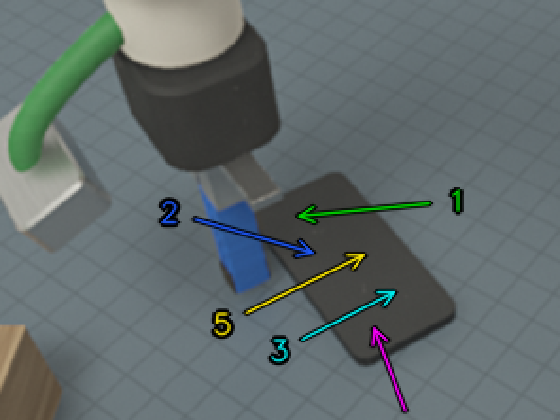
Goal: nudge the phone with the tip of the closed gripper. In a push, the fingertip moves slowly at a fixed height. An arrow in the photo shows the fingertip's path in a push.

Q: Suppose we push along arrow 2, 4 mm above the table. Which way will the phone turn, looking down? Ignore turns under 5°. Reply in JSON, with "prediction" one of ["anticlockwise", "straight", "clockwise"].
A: {"prediction": "clockwise"}
